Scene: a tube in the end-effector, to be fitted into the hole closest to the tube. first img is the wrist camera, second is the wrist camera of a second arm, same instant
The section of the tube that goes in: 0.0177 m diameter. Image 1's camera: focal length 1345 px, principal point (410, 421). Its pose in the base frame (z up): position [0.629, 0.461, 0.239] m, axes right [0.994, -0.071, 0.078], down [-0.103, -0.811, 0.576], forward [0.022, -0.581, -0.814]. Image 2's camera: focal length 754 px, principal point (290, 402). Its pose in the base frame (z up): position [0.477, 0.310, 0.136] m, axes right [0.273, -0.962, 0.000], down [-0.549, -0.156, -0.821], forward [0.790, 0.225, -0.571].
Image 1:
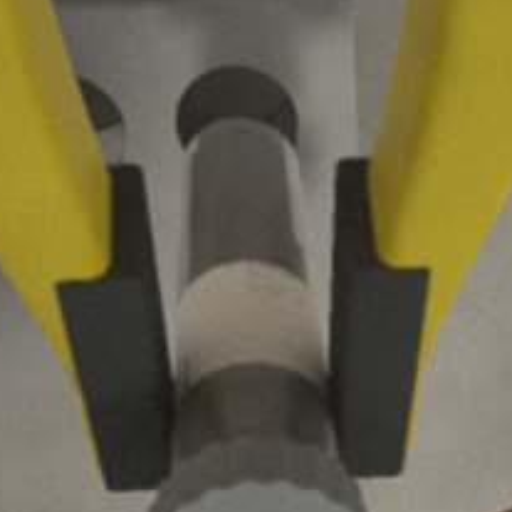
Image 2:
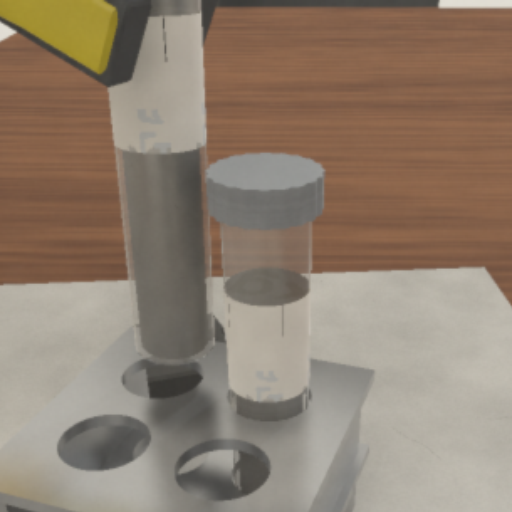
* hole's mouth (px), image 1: (237, 125)
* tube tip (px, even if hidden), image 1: (240, 170)
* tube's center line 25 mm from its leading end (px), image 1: (244, 247)
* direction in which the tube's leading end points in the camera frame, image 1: [-0.12, -0.57, 0.81]
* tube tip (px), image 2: (175, 347)
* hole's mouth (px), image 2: (163, 375)
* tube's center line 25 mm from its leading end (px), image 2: (168, 241)
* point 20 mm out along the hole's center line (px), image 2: (154, 298)
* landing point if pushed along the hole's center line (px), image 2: (178, 377)
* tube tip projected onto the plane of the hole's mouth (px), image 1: (241, 148)
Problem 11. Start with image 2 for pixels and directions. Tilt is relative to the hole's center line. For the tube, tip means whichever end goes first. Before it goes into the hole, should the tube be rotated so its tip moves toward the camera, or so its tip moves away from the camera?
It should be rotated so its tip moves away from the camera.
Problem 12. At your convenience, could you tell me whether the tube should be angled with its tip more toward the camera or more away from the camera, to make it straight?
Away
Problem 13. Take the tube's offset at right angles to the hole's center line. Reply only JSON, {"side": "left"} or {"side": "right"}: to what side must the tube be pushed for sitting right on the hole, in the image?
{"side": "left"}
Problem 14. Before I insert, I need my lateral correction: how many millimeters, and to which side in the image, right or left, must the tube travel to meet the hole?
3.5 mm, left
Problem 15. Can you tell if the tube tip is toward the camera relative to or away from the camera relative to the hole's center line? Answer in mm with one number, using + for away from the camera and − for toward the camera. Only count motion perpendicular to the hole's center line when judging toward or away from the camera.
-1.7
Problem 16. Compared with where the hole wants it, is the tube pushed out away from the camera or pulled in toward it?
Pulled in
